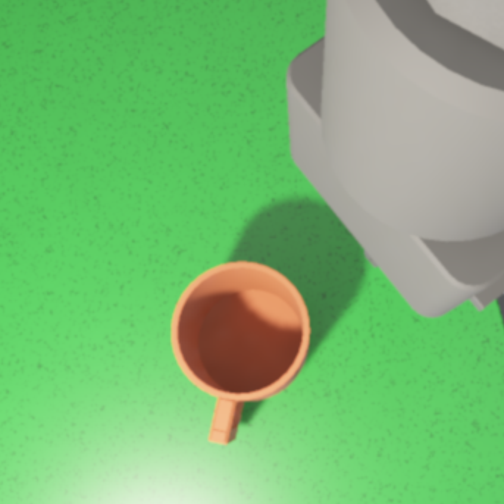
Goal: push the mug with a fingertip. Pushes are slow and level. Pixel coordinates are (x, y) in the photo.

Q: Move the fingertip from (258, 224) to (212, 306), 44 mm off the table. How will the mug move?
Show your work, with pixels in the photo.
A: In the photo, it goes mostly down.
The center of mass is at (245, 345).
The push's line passes left of the center of mass.
Pushing down, left of the center of mass, turns it counterclockwise.
Answer: It slides, and turns counterclockwise by about 25° (seen from above).
